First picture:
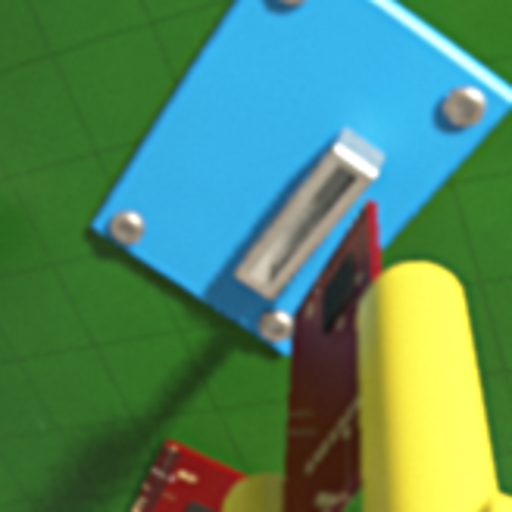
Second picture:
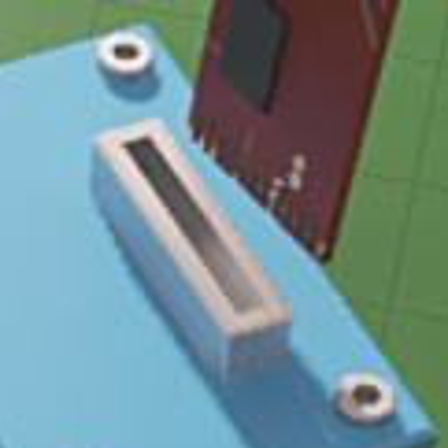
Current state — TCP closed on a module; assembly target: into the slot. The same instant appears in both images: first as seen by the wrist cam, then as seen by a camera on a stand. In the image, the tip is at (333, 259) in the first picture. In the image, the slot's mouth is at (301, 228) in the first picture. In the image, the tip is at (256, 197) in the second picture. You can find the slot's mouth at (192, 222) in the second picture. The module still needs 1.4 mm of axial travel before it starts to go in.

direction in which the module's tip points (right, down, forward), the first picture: [0.00, -0.63, 0.78]

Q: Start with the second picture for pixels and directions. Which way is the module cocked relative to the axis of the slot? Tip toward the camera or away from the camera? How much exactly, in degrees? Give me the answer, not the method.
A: toward, 10.8°

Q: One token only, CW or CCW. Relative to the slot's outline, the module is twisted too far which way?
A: CCW
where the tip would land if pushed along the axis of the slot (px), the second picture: (254, 208)
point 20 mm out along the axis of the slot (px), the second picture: (214, 70)

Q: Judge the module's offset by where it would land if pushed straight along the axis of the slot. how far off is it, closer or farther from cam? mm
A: farther, 3.2 mm

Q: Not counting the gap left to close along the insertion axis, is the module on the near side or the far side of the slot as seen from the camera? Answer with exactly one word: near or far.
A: far
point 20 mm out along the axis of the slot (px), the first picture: (269, 299)
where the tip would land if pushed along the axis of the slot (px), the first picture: (335, 254)
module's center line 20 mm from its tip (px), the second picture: (298, 23)
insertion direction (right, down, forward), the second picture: [-0.05, 0.56, 0.82]

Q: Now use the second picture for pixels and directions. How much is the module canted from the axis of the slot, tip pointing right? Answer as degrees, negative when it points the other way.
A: -3.9

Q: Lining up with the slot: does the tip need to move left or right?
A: left

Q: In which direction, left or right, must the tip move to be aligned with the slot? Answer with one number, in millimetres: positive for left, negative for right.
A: 5.9

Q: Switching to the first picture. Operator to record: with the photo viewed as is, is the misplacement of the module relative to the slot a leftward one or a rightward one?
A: Rightward

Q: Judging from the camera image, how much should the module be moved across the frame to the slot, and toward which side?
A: 6.3 mm toward the left
